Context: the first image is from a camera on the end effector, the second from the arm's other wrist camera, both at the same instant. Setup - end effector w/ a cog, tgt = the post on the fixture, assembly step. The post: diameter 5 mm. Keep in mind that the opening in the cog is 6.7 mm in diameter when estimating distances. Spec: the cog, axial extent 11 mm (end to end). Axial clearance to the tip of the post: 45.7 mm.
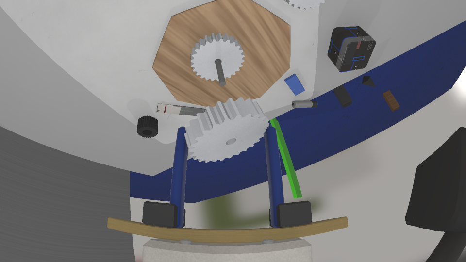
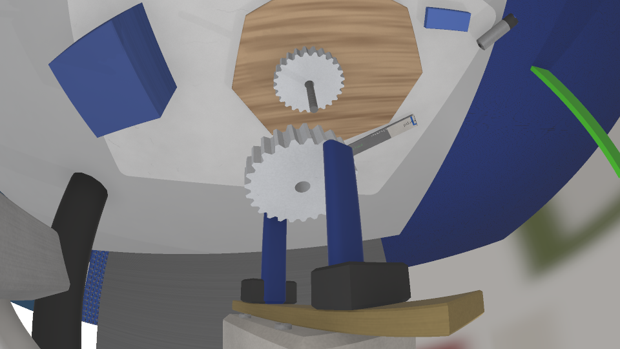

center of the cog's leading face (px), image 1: [224, 126]
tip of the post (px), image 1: [222, 84]
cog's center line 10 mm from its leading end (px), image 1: [230, 140]
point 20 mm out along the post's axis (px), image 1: [226, 103]
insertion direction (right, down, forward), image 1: [-0.18, -0.85, 0.49]
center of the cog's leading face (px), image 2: [298, 170]
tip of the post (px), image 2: [314, 109]
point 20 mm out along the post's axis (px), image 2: [318, 132]
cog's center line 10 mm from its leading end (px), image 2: [302, 185]
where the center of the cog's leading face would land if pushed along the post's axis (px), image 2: [293, 109]
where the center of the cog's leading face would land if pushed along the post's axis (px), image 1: [214, 75]
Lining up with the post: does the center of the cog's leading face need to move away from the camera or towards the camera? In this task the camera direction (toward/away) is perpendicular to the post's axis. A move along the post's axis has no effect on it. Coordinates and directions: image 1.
away
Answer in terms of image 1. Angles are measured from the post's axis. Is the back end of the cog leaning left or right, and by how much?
Right, 11°
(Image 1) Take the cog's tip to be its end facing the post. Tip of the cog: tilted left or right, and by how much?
Left by 11°
